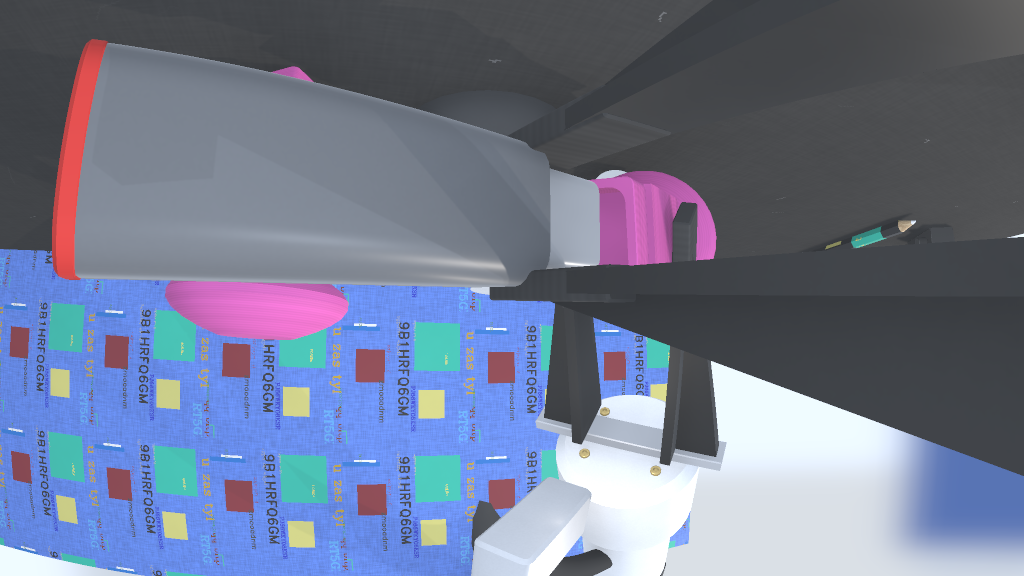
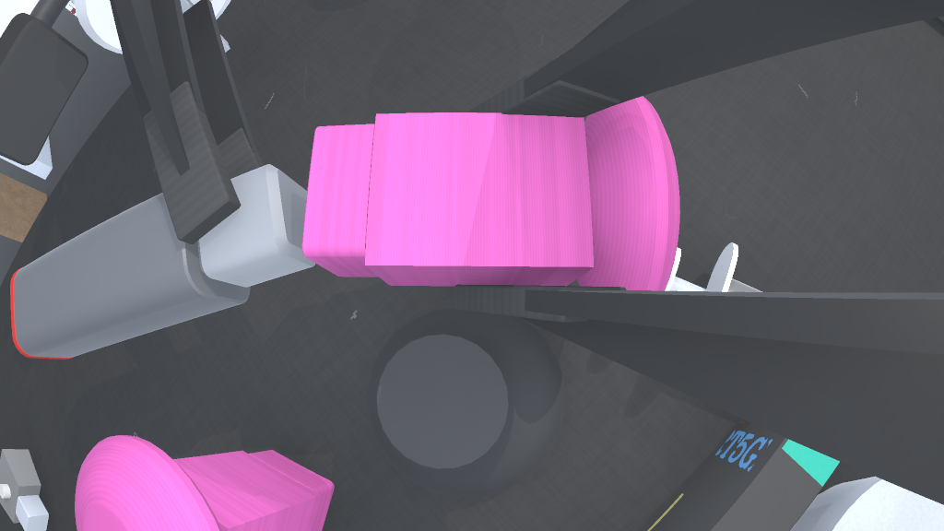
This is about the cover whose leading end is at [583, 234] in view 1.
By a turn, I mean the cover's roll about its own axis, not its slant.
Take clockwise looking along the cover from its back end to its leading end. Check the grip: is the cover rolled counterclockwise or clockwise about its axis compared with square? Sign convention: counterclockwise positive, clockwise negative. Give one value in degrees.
-9
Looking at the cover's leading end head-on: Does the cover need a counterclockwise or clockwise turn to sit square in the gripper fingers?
Clockwise
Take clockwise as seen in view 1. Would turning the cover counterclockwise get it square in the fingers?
No
